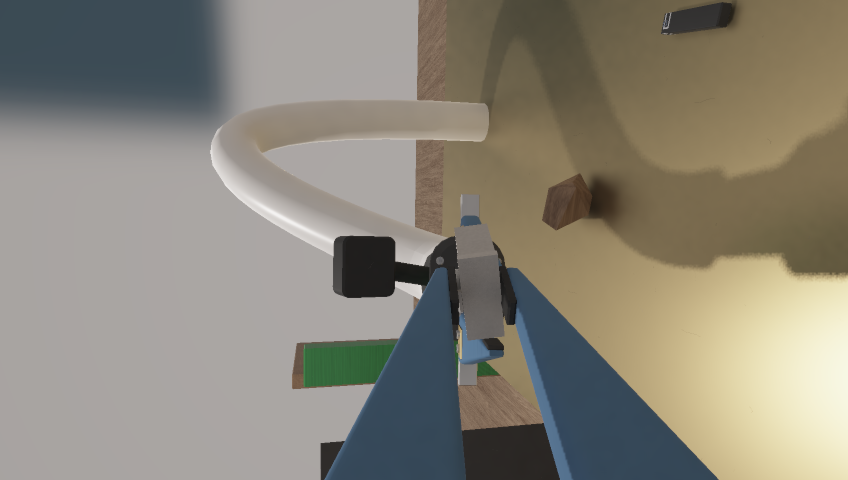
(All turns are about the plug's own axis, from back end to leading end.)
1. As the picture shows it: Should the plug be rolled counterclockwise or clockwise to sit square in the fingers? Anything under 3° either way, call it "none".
Clockwise
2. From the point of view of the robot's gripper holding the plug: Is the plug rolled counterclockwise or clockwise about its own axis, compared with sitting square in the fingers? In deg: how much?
8° counterclockwise
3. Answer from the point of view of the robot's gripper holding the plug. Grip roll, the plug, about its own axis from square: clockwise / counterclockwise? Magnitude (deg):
8° counterclockwise
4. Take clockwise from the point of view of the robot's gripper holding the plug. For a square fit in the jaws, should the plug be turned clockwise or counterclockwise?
Clockwise
